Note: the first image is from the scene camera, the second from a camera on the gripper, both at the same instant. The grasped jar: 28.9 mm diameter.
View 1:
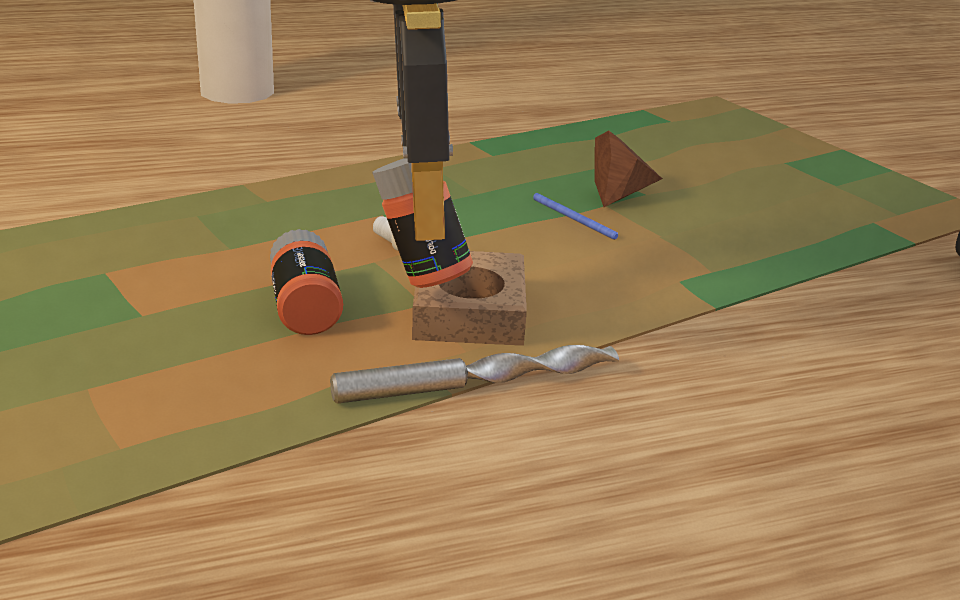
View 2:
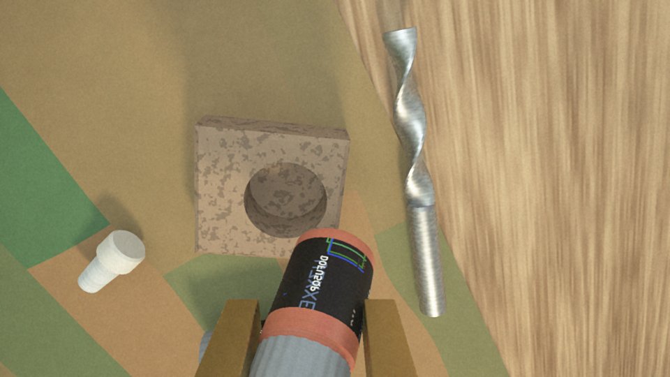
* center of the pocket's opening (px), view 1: (471, 282)
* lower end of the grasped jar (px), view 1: (443, 276)
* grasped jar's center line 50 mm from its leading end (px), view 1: (405, 168)
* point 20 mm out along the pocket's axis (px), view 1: (473, 243)
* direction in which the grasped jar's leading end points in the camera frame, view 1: [0.32, 0.92, 0.23]
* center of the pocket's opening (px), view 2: (285, 201)
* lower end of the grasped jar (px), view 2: (335, 252)
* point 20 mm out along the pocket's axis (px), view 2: (283, 226)
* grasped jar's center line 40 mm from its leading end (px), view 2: (304, 358)
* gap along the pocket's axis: 12.5 mm
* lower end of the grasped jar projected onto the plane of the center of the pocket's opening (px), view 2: (333, 235)
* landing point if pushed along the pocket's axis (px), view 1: (442, 301)
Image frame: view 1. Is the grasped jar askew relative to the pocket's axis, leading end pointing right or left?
right
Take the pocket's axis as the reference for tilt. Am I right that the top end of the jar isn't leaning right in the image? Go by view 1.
Yes
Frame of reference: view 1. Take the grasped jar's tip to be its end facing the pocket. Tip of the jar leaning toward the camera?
Yes
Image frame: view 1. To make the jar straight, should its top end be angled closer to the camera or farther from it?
It should be angled closer to the camera.
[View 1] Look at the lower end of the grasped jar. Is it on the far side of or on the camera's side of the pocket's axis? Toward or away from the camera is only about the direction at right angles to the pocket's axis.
camera's side
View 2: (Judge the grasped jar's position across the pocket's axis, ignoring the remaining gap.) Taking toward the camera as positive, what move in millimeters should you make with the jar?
14.7 mm
